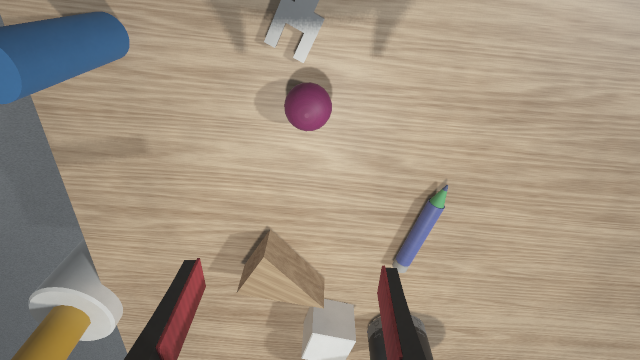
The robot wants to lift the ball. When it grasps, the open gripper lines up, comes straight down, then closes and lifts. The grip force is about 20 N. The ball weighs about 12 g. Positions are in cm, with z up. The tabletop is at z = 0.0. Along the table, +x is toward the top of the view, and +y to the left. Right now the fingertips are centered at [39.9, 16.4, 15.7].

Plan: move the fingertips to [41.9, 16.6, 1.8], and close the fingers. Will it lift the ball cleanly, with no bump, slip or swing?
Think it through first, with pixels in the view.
Open fingertips: [258, 102] and [353, 105]
Their height above the table: 1.8 cm
Way in: clear.
The fingers overlap it by 1.6 cm from their tips.
Width at the pads: 3.3 cm
Once gripped, the pads press on it about 10° from head-on.
Weight: about 12 g
Center of mass: [308, 107], 0.3 cm horizontally from the middle of where it's gripped
The pads can hold that.
Answer: Yes.
